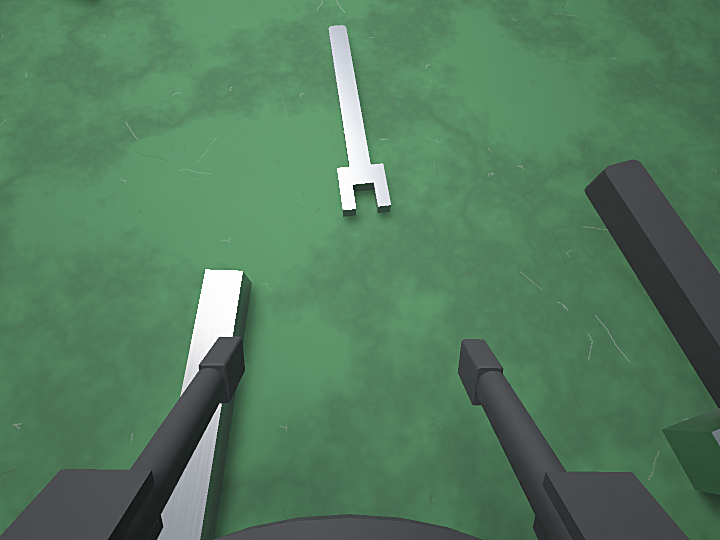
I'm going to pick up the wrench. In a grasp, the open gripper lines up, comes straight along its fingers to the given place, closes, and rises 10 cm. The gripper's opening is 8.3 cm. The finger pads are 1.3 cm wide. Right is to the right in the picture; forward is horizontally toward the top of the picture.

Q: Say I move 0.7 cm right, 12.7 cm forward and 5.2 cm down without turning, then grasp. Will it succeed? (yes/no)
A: yes
